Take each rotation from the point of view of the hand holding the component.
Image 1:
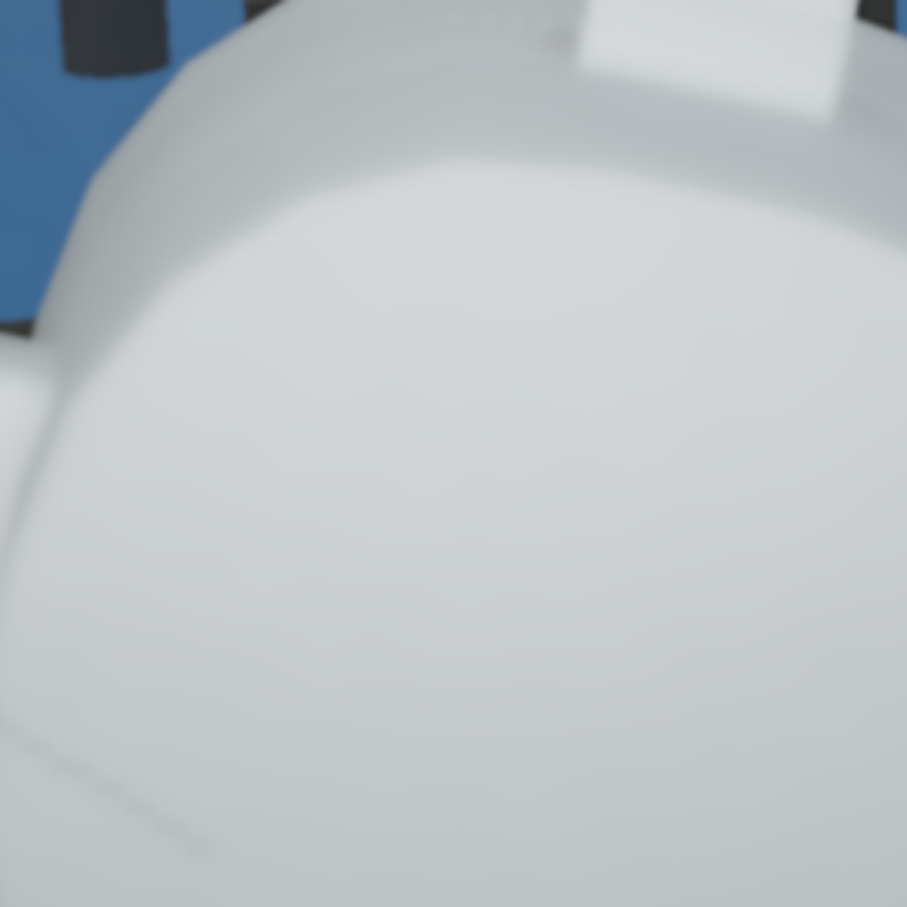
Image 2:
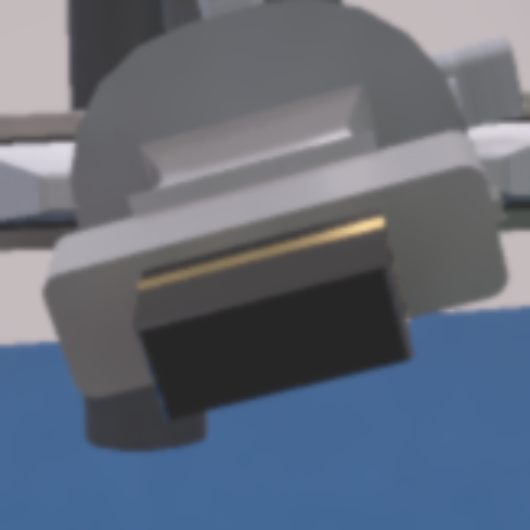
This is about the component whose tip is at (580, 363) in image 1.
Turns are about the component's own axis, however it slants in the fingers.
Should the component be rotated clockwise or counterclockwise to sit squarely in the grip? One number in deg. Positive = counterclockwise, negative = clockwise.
13.5
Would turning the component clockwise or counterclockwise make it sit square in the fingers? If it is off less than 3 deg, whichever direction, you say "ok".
counterclockwise
